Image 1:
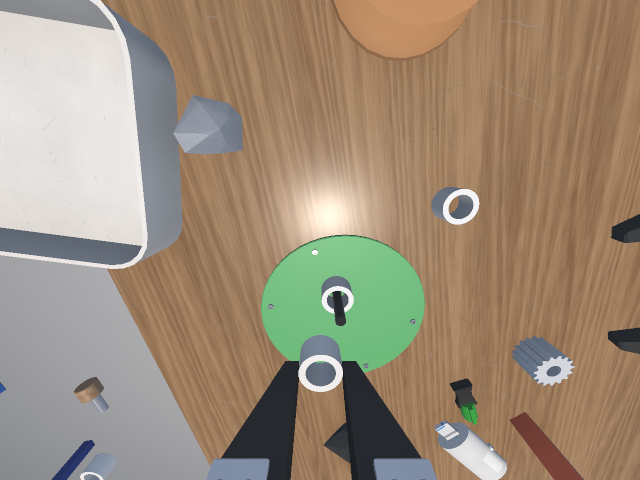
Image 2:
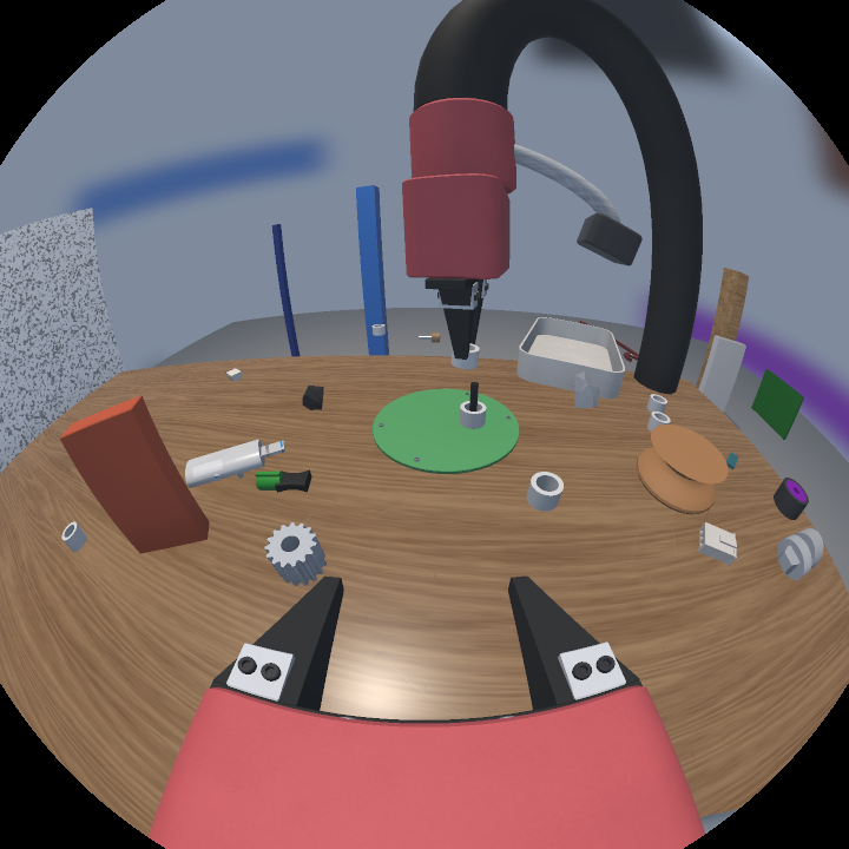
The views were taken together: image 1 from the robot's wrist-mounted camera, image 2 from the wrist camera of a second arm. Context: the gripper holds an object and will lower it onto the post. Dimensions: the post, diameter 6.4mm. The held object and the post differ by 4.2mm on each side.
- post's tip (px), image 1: (340, 321)
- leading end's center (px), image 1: (320, 351)
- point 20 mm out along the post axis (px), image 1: (344, 348)
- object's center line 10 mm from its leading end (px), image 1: (320, 366)
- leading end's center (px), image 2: (464, 363)
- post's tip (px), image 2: (474, 383)
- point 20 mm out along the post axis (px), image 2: (475, 360)
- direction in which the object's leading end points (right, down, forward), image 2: [-0.04, 0.81, 0.58]
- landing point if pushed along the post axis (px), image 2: (463, 375)
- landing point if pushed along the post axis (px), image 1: (320, 337)
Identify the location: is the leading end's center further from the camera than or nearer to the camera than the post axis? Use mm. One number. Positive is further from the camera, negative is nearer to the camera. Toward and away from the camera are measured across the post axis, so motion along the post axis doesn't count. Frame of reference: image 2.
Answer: 13.8
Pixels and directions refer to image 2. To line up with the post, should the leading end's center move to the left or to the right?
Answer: right
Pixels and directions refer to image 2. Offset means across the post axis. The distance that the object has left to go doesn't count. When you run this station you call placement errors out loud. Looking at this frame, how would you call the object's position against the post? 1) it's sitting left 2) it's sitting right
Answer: 1
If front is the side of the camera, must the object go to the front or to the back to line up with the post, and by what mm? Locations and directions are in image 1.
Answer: To the front, 10.5 mm.
